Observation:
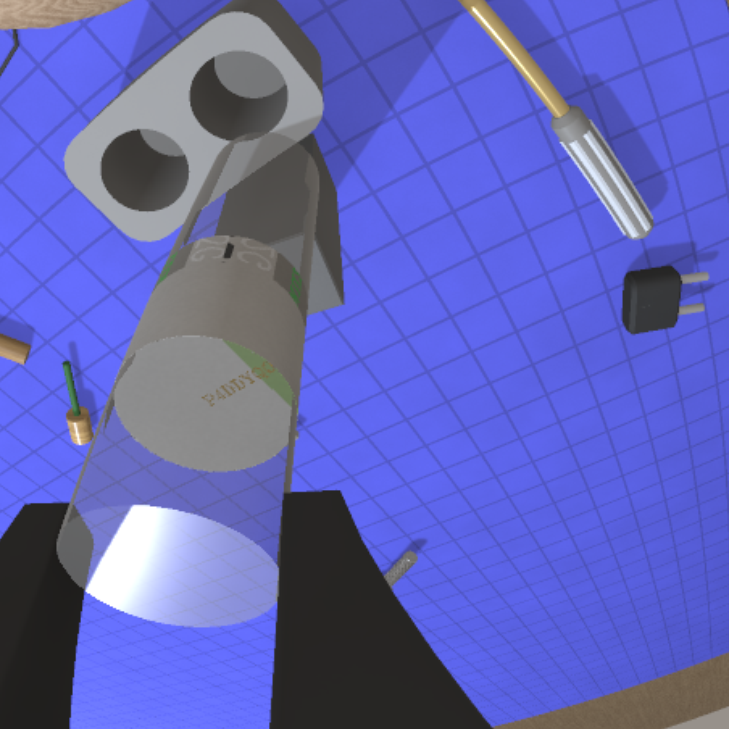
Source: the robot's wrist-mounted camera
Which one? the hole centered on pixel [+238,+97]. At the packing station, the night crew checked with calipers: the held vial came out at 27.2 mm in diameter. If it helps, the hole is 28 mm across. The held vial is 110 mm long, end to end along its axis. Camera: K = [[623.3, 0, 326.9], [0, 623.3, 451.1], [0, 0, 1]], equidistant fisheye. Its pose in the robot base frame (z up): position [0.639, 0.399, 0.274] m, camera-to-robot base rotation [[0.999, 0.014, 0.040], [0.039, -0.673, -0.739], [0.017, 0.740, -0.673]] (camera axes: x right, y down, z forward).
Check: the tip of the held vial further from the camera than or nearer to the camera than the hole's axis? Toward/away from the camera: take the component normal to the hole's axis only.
further
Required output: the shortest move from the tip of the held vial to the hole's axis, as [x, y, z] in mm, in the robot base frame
[-9.5, 14.0, 0.0]
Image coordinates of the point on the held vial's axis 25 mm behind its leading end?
[252, 225]
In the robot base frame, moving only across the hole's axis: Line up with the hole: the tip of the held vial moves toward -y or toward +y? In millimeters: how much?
14 mm +y
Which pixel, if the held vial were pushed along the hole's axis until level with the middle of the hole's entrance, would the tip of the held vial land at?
[272, 141]
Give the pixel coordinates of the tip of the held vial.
[265, 180]
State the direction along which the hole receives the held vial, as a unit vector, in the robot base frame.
[0.00, 0.00, -1.00]
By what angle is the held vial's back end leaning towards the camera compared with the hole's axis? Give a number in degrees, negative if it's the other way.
-1
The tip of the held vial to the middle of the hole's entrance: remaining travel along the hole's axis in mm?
31 mm
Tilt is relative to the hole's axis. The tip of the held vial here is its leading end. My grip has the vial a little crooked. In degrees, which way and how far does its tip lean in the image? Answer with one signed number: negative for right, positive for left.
-2°
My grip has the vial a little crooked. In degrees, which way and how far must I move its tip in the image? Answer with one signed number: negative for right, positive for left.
2°
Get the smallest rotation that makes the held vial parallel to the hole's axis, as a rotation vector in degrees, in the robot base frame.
[0, 3, 0]
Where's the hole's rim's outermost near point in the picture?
[251, 52]
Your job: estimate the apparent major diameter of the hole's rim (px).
98
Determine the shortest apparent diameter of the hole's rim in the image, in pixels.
90
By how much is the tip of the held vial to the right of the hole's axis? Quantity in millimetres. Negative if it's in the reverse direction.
13
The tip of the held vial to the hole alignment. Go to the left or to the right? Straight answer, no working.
left
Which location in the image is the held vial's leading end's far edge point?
[253, 221]
